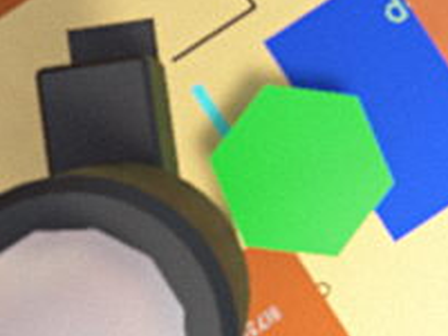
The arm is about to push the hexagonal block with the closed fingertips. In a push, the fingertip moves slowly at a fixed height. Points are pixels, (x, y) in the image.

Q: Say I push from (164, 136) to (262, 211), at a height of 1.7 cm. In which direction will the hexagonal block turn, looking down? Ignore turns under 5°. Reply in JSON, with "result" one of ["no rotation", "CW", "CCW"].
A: {"result": "CCW"}
